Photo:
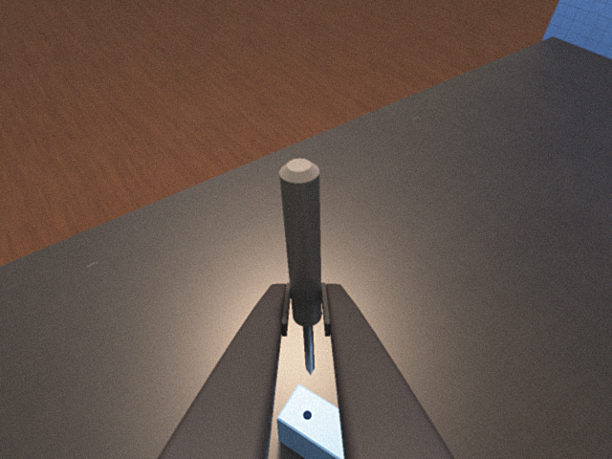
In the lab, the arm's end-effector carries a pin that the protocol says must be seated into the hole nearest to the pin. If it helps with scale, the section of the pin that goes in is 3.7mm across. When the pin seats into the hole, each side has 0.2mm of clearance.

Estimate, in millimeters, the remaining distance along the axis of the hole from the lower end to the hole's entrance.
32.4 mm
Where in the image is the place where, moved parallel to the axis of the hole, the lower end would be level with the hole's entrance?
(308, 404)
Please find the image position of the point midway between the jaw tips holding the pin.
(305, 288)
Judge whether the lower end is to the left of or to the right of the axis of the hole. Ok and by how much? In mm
0.1 mm right
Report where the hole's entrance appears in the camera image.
(307, 415)
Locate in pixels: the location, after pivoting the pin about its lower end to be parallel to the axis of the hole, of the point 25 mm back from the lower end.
(312, 345)
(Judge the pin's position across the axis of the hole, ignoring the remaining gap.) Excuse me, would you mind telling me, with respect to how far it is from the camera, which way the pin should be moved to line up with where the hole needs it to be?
Nearer the camera
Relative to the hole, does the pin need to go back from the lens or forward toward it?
Forward toward the lens, 4.8 mm.
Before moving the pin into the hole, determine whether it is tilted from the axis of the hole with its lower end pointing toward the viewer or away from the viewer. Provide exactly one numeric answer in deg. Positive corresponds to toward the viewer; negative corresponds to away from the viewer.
6
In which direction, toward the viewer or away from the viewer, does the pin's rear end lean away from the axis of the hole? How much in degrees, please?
6° away
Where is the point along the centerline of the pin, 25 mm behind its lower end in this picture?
(308, 338)
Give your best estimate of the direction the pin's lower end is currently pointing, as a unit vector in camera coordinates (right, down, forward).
[0.04, 0.76, 0.65]
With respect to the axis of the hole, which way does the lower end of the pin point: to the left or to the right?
right
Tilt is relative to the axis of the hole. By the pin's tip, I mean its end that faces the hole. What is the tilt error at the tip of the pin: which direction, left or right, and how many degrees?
Right, 4°
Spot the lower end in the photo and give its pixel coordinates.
(310, 374)
